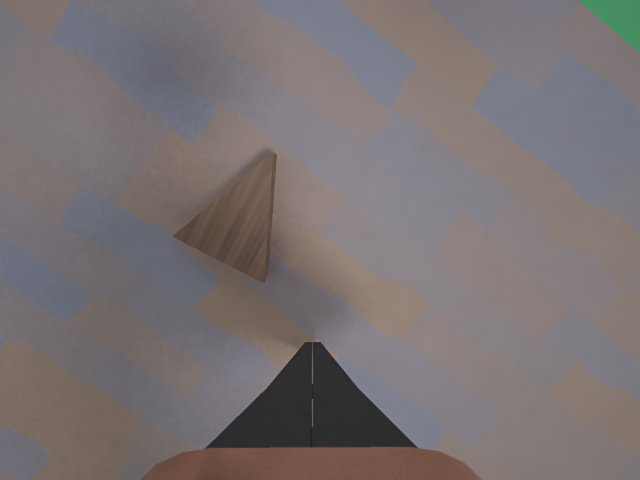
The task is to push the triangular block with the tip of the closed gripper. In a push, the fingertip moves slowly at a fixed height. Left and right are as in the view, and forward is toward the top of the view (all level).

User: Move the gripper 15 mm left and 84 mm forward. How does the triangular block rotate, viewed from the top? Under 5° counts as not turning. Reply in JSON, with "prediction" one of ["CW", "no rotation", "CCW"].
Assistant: {"prediction": "CCW"}

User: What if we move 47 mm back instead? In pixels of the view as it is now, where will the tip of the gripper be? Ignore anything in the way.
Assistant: [313, 444]

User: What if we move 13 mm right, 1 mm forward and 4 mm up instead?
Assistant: [342, 351]
